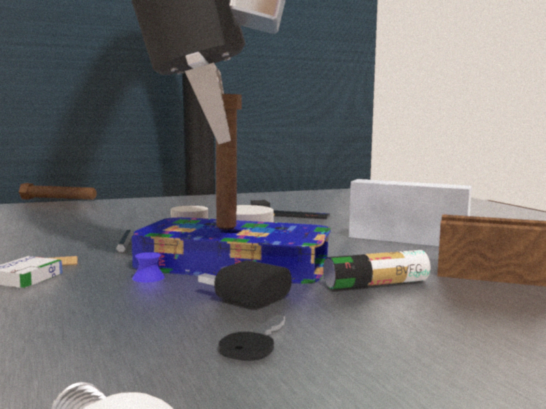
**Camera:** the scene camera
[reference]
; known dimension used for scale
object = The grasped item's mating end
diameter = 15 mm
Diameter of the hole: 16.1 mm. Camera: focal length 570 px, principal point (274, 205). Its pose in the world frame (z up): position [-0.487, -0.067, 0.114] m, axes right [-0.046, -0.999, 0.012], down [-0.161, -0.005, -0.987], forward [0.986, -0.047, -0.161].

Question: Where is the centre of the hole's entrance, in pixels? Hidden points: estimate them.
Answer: (230, 231)
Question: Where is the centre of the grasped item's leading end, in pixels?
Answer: (226, 228)
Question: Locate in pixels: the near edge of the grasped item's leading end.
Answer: (226, 229)
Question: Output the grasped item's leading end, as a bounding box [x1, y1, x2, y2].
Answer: [219, 226, 233, 229]
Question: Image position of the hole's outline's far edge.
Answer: (230, 228)
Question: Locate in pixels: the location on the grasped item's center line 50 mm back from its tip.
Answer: (226, 160)
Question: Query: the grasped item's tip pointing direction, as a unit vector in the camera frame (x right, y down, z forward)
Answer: [-0.01, 0.99, 0.16]
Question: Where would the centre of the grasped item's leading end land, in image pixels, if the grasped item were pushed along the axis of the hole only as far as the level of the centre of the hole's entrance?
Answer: (226, 231)
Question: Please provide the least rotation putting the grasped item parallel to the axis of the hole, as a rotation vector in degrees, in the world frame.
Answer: [0, 0, 0]
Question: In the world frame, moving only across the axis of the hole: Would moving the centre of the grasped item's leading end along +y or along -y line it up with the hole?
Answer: -y
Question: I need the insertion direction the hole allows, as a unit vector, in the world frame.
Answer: [0.00, 0.00, -1.00]
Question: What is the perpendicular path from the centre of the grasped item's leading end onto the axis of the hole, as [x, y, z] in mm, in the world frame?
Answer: [0.2, -3.3, 0.0]
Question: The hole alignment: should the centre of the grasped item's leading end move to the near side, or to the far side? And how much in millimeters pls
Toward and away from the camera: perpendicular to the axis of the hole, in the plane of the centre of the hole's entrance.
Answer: Hard to tell from this view: somewhere between 9.0 mm to the near side and 7.0 mm to the far side. I'd look again from closer, or from another side.
